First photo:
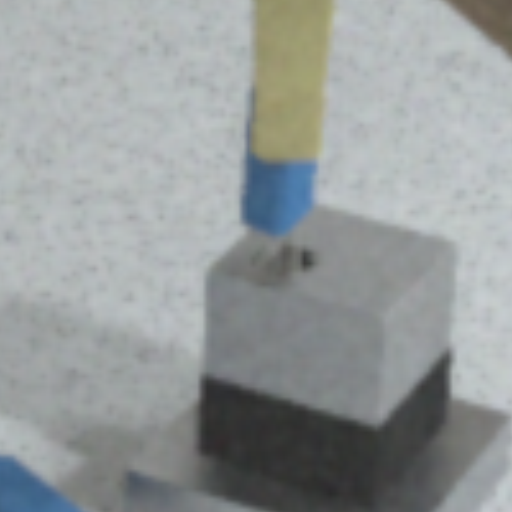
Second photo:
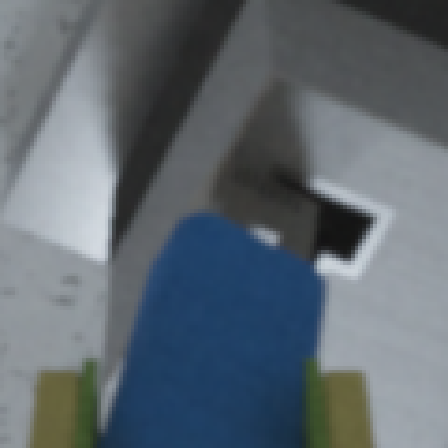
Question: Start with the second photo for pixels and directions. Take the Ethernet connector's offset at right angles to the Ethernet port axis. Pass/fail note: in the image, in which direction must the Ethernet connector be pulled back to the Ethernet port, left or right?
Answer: Right

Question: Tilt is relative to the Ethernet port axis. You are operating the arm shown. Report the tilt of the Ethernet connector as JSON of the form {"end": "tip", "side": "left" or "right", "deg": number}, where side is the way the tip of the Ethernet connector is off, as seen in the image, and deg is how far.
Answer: {"end": "tip", "side": "right", "deg": 8}

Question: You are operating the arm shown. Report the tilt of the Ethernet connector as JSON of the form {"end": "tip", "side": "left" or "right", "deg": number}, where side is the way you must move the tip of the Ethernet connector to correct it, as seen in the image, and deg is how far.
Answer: {"end": "tip", "side": "left", "deg": 8}

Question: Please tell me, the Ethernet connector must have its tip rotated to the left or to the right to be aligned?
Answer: To the left.

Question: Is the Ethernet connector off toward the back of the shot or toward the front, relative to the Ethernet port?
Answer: Toward the front
